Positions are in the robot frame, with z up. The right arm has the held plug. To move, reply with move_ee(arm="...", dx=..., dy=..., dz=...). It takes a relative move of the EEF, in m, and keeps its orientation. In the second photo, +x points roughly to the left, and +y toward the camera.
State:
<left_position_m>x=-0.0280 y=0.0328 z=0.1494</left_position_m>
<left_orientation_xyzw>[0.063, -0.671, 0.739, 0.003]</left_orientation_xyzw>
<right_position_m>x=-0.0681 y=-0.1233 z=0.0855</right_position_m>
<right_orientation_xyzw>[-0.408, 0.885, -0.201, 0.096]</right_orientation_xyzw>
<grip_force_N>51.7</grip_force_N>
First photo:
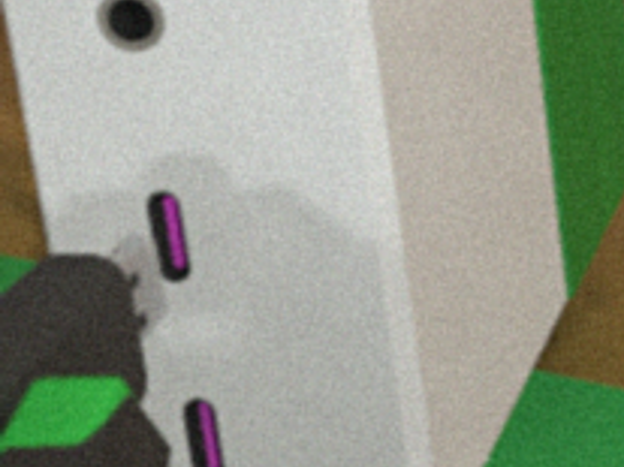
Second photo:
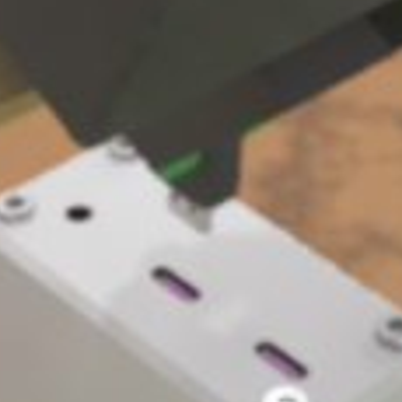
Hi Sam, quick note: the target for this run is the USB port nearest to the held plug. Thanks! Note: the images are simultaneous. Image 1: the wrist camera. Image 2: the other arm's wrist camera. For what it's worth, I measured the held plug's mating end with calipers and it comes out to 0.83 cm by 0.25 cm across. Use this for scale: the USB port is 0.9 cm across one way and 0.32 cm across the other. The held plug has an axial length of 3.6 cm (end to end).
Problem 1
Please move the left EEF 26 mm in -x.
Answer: move_ee(arm="left", dx=-0.0260, dy=0.0000, dz=0.0000)

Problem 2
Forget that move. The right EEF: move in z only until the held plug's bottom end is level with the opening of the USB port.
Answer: move_ee(arm="right", dx=0.0000, dy=0.0000, dz=-0.0085)
